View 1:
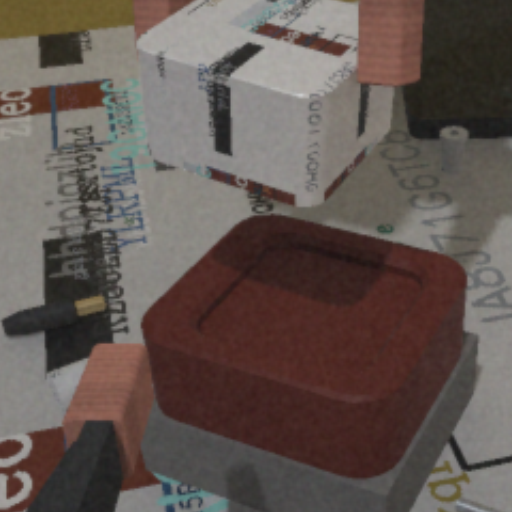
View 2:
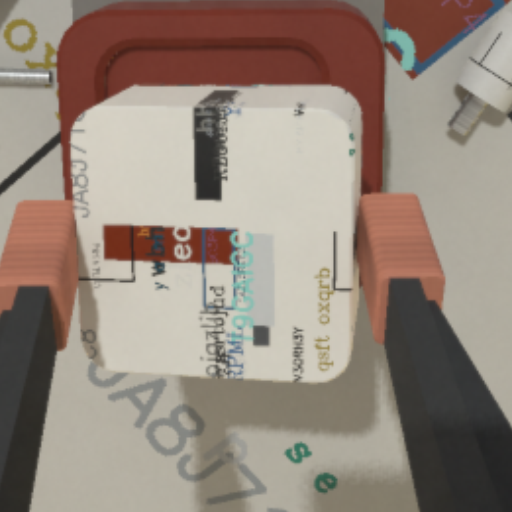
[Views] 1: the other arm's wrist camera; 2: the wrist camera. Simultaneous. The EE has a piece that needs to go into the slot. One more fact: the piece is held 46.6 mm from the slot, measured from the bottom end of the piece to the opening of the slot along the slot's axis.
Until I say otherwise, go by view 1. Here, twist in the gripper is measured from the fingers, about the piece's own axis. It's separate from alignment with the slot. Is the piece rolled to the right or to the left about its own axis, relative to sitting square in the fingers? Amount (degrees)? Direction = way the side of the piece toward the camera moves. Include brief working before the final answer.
Across its leading end, its midline runs from [191, 113] to [359, 165]
Square in the fingers, that would run from [190, 113] to [359, 165]
So it's rolled about 0°
Final answer: 0°
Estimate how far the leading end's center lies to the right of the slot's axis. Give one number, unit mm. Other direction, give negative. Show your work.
Leading end at [272, 138], slot at [312, 297]
Gap along the axis ≈ 46.6 mm
Pushed straight in, it lands at [284, 290]
Its miss has a component of 26.8 px to the left
Scale that way ≈ 3.57 px/mm
Offset = 26.8 / 3.57 = 7.5 mm
Final answer: -7.5
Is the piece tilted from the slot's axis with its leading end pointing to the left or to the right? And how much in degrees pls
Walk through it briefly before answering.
Leading end at [272, 138]
20 mm back along its center line: [273, 63]
If it were straight, that would be at [266, 61]
The difference has a component of 6.4 px to the right
At about 4.26 px/mm, that's 6.4 / 4.26 = 1.5 mm
Its rear end leans asin(1.5 / 20) = 4° that way, so its leading end points to the left
Final answer: Left, 4°
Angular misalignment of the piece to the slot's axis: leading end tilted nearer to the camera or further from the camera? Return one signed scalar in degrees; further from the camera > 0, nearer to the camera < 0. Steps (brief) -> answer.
If it were straight, the piece would be seen about 63° from end-on
It's seen about 59° from end-on
Its rear end leans 63 - 59 = 4° nearer to the camera, so its leading end points further from the camera
Final answer: 4
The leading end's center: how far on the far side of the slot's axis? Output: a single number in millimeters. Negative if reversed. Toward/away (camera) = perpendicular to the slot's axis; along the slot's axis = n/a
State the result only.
4.1
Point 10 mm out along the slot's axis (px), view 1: [310, 267]
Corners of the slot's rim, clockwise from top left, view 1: [275, 231], [431, 270], [356, 377], [184, 326]
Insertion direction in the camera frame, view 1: [0.01, 0.76, 0.65]
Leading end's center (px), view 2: [237, 206]
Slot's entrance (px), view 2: [213, 155]
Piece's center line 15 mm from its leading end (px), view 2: [224, 227]
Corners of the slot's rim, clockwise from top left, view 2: [100, 47], [322, 45], [320, 258], [111, 257]
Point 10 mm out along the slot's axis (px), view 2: [209, 164]
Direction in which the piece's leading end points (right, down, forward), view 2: [0.16, -0.26, 0.95]
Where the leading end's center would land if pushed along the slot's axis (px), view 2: [249, 154]
